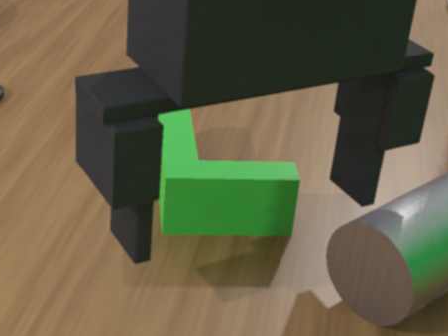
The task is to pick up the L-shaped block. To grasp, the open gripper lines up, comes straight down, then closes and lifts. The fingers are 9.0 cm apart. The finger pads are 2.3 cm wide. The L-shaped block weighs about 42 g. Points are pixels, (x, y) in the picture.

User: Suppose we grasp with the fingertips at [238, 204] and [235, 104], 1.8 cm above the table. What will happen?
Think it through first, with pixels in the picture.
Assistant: Way in: clear.
The fingers overlap it by 0.9 cm from their tips.
Width at the pads: 1.8 cm
Once gripped, the pads press on it head-on.
Weight: about 42 g
Center of mass: [199, 173], 2.4 cm horizontally from the middle of where it's gripped
The pads can hold that.
Answer: It's held firmly, and lifts cleanly.
